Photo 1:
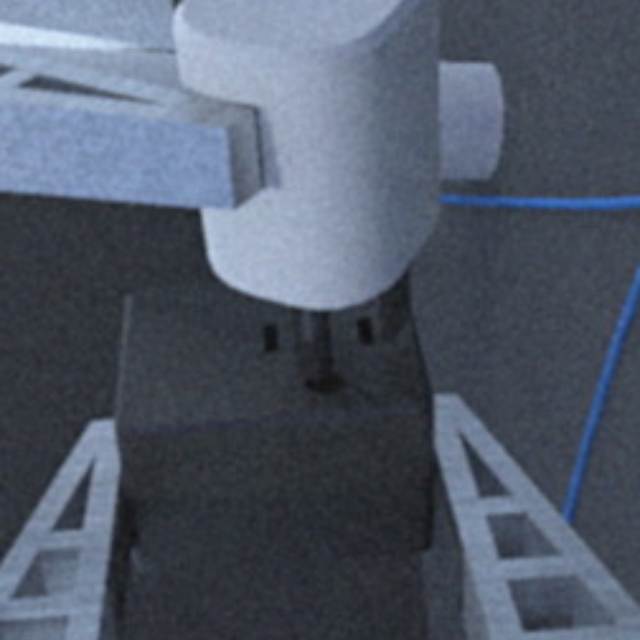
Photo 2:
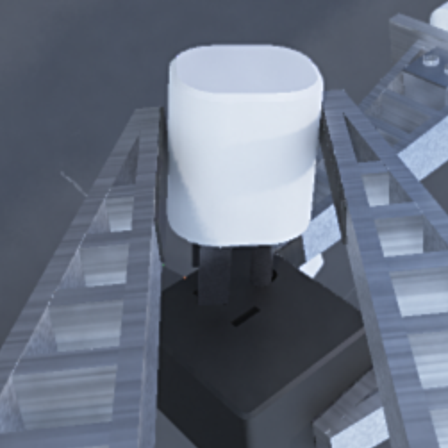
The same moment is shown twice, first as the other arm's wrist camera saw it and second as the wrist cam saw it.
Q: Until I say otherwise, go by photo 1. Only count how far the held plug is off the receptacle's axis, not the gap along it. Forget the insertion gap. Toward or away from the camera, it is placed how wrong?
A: Too far away from the camera

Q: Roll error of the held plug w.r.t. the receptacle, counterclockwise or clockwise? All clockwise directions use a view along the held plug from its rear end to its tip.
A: clockwise

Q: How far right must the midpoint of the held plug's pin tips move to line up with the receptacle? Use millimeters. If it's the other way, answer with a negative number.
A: -2.0

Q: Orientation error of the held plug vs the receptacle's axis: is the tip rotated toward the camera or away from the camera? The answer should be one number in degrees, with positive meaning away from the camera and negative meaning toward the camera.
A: 8.7

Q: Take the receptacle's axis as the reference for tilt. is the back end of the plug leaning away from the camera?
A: no

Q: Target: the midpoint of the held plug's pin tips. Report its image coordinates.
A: [335, 340]

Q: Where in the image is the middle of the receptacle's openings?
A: [321, 355]

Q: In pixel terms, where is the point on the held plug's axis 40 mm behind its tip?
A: [313, 71]

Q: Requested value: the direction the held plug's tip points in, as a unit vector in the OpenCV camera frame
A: [0.08, 0.75, 0.65]

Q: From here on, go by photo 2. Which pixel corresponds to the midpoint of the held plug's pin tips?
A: [233, 282]

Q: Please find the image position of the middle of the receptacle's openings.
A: [244, 289]

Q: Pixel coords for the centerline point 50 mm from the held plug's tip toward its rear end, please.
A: [246, 70]

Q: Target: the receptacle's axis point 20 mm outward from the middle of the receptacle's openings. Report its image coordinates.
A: [236, 213]

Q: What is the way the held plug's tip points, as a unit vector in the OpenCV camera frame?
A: [-0.06, 0.92, 0.39]

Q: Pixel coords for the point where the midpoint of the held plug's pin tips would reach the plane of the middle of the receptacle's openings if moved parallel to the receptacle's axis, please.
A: [233, 287]

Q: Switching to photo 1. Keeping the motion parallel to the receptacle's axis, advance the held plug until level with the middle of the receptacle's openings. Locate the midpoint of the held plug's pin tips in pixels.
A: [336, 349]

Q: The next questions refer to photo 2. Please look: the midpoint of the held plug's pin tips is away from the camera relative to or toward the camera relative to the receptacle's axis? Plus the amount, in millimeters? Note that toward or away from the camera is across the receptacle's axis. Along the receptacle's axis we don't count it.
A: away, 1.0 mm
